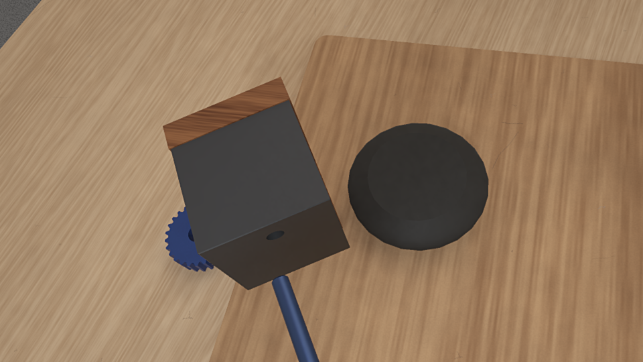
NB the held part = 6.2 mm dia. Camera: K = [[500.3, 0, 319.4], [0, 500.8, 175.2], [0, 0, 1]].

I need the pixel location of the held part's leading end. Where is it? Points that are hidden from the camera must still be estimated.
(279, 278)

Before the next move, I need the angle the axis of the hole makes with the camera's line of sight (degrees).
67.2

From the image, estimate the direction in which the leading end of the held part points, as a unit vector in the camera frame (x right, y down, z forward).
[-0.36, -0.79, 0.50]

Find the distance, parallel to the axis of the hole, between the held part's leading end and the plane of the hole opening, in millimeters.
17 mm

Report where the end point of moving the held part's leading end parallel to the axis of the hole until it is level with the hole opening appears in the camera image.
(264, 235)

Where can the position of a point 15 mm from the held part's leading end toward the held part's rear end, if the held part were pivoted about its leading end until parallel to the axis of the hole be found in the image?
(293, 319)

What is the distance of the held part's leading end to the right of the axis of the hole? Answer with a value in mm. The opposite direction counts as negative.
-4

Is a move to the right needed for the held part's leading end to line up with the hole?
Yes

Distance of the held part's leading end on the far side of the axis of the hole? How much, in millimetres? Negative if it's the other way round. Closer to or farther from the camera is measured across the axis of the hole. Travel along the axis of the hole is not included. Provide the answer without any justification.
-4

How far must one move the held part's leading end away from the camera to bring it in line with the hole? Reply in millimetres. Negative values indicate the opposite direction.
+4
